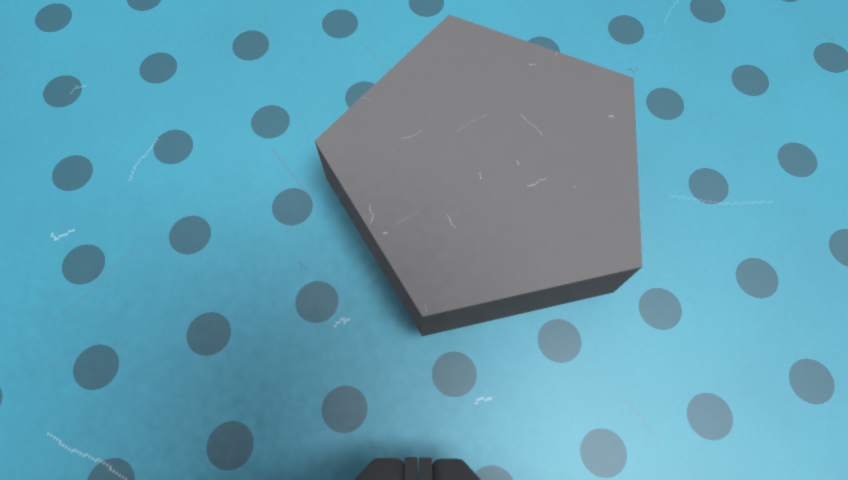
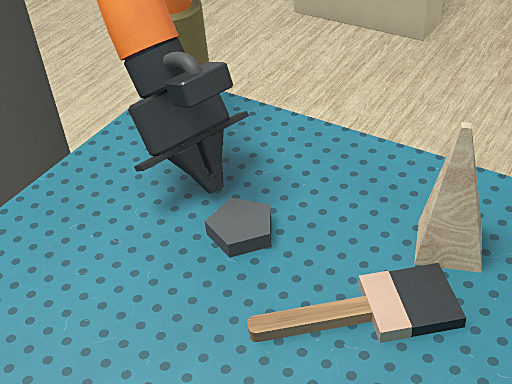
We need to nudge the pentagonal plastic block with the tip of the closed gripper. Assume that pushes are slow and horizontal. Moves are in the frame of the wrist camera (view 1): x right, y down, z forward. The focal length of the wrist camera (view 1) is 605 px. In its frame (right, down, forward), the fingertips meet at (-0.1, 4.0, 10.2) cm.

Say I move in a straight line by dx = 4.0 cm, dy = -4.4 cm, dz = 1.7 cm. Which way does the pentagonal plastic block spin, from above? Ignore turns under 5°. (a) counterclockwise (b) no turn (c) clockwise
a

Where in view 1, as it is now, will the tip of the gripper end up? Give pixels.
(622, 220)

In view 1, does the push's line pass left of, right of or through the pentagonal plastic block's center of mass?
Right of it
